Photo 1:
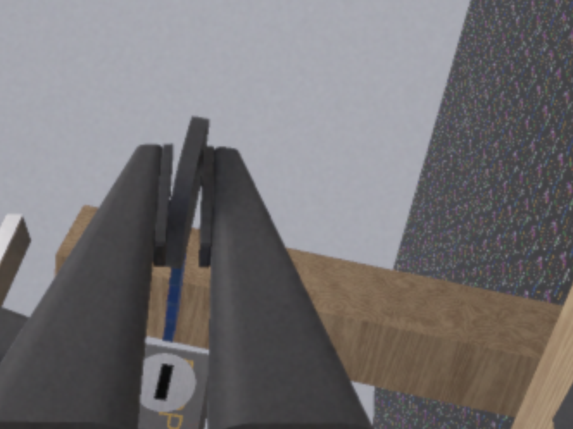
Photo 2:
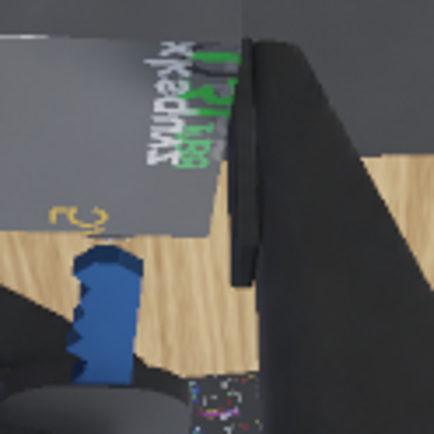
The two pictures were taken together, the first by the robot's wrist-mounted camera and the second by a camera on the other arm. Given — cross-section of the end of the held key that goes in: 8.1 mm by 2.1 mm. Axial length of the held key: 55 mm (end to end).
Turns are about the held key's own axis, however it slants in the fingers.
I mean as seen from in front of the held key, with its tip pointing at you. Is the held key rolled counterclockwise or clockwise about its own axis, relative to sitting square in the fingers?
Counterclockwise

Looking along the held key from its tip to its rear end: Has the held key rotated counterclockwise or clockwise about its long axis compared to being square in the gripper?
Counterclockwise

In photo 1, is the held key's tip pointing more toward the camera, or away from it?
Away
